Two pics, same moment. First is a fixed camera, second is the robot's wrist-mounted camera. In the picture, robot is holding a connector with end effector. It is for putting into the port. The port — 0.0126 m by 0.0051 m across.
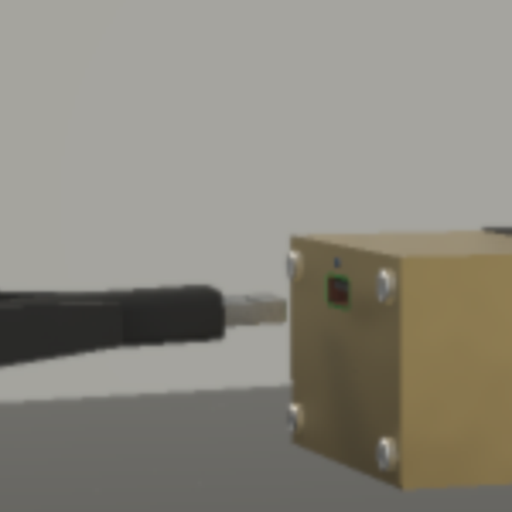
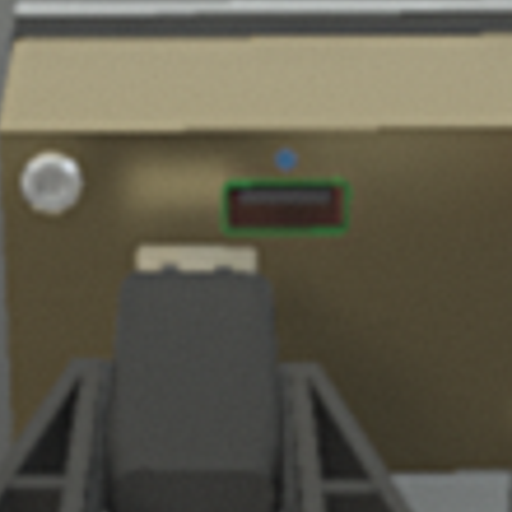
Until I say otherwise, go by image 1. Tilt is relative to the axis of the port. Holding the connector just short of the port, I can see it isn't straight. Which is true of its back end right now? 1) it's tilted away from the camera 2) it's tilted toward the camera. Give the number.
1
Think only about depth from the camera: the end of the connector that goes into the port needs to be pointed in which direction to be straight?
Away from the camera
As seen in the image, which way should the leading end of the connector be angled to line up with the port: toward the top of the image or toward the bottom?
bottom
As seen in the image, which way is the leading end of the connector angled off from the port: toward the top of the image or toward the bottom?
top
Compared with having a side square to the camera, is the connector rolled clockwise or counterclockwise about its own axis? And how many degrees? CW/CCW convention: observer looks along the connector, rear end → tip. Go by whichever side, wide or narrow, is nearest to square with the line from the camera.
7° clockwise
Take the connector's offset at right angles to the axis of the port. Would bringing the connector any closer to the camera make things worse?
No
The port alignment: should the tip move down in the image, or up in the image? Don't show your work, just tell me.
up
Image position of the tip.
[278, 307]
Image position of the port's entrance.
[338, 291]
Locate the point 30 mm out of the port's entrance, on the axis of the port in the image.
[180, 296]
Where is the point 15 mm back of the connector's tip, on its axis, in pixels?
[200, 313]
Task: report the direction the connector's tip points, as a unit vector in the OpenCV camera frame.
[0.96, -0.06, 0.29]
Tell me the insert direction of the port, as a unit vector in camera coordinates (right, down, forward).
[0.95, -0.02, 0.33]
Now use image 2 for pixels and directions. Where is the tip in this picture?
[196, 266]
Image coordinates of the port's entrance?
[285, 207]
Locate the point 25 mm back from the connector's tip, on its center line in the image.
[195, 369]
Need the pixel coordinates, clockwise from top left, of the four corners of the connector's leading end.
[138, 245], [255, 247], [253, 287], [138, 285]
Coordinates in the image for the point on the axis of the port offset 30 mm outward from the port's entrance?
[308, 308]
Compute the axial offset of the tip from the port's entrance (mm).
8.5
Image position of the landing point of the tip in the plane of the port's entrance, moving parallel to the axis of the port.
[194, 239]
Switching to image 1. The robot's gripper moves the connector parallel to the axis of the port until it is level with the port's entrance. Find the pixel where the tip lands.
[322, 306]
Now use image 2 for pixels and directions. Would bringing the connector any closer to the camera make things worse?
No
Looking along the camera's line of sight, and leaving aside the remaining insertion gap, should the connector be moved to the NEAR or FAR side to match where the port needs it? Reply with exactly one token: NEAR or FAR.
NEAR
